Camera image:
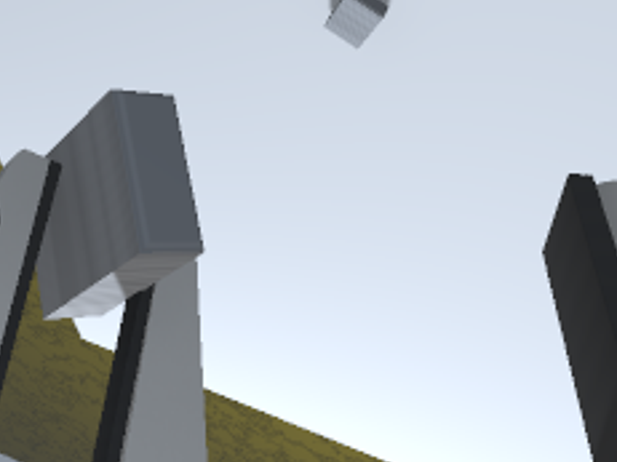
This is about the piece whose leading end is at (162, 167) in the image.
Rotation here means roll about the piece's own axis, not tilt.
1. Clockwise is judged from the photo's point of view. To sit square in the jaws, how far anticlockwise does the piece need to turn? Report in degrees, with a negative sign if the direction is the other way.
-23

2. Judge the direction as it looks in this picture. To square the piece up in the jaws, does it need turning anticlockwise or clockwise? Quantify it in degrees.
Clockwise, 23°

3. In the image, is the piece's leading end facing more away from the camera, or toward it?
Toward

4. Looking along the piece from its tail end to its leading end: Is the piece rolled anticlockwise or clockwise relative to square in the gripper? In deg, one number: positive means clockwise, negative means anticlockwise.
23
